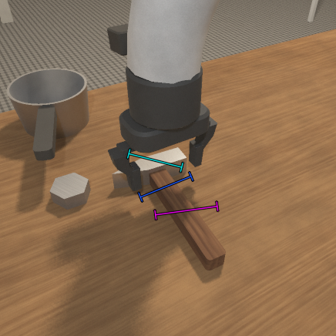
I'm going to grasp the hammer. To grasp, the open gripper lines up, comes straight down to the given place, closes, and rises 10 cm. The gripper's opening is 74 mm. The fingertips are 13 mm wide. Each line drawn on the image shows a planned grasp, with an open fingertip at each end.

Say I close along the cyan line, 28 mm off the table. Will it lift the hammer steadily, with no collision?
No
